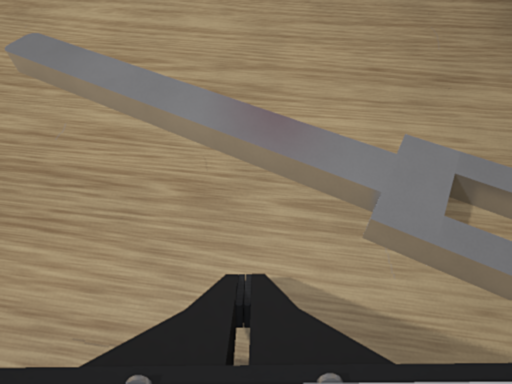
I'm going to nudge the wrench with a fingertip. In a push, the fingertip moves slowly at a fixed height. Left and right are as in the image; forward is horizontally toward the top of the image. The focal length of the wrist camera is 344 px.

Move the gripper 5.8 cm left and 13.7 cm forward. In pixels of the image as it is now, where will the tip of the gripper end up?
(151, 65)

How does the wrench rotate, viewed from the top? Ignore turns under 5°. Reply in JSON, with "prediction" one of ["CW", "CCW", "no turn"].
{"prediction": "CW"}

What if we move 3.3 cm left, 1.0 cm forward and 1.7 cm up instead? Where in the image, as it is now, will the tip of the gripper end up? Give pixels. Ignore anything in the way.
(145, 233)

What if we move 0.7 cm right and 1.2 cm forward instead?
(264, 253)

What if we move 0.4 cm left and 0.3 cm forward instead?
(234, 276)

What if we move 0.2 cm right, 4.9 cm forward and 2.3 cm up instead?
(250, 138)

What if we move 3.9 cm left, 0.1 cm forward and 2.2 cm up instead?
(114, 251)

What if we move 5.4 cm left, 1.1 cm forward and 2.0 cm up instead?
(76, 229)
